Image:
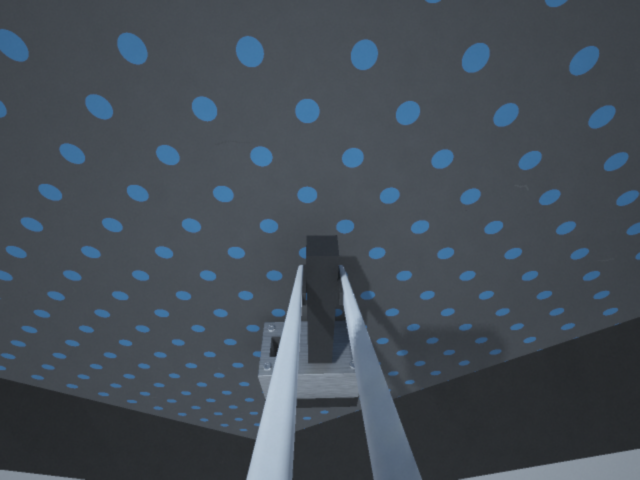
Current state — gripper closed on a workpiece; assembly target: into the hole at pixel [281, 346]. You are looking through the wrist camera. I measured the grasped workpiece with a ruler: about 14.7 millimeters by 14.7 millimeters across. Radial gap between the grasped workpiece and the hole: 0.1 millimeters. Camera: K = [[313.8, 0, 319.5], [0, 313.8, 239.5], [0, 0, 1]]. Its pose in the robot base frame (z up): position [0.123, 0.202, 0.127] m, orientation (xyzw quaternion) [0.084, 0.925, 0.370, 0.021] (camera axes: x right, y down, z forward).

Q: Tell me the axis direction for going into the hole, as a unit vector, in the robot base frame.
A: [0.17, 0.99, 0.00]

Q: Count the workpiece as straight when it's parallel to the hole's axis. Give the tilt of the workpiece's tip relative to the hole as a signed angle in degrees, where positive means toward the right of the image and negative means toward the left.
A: -2°

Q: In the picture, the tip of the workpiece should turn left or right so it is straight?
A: right
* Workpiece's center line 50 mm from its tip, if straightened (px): (319,307)
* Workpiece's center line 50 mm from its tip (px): (320,301)

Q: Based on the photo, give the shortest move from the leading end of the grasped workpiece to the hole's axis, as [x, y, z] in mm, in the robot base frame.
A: [25.2, -4.3, -9.0]

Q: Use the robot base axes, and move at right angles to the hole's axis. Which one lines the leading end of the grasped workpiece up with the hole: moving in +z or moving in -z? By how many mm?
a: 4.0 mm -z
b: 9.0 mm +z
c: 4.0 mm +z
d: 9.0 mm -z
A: d
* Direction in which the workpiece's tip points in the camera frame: [-0.01, 0.78, 0.63]

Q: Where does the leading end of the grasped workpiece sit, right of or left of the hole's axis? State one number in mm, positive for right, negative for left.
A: 24.4

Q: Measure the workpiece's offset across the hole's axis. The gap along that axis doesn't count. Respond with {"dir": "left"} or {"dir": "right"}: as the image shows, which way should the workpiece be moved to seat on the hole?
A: {"dir": "left"}
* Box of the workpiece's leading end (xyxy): [308, 342, 331, 363]

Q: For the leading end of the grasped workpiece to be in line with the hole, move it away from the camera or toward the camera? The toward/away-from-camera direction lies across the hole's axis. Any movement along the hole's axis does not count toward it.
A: Away

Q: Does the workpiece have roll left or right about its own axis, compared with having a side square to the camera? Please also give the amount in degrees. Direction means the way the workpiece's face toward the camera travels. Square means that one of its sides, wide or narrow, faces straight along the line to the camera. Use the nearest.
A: Right, 2°
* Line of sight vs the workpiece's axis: 31°
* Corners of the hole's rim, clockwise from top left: (271,336), (292,336), (292,356), (269,357)
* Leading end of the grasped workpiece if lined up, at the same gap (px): (280,340)
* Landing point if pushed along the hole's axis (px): (319,358)
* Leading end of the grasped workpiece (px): (319,352)

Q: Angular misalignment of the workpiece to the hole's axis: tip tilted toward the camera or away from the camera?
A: Toward

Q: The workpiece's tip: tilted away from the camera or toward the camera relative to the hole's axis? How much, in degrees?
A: Toward, 4°
